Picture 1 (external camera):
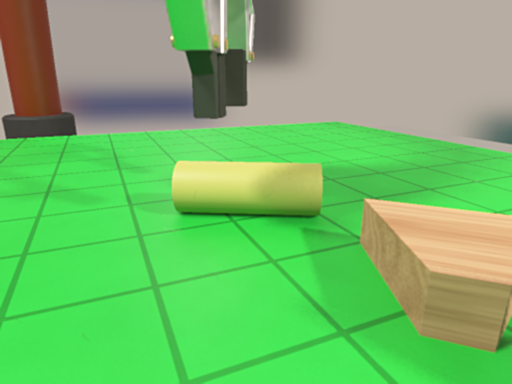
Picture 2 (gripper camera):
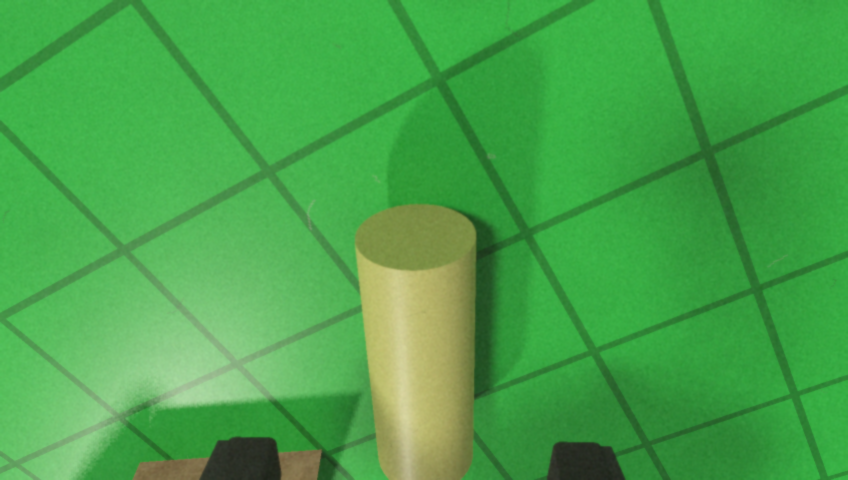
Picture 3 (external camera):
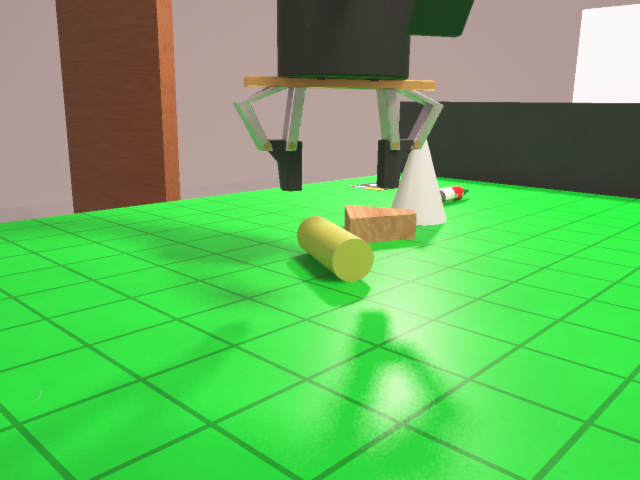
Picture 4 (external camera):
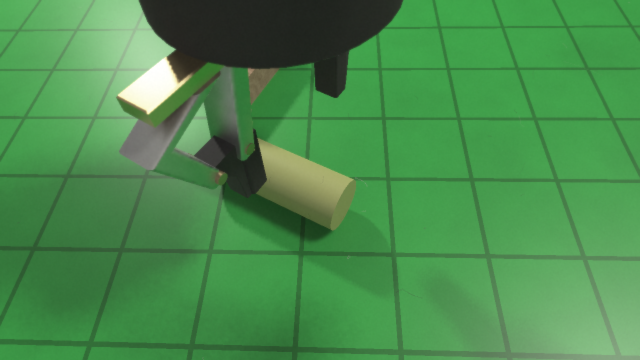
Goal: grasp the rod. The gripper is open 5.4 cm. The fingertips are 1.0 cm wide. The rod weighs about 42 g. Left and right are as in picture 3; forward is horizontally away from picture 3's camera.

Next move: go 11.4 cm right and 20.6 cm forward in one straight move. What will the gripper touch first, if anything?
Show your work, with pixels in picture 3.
Path of the gripper's tip: (340, 188) to (447, 160)
Height above the table: 5.5 cm to 5.5 cm
After 20.4 cm, a finger hits the cone at (409, 162).
Answer: The cone
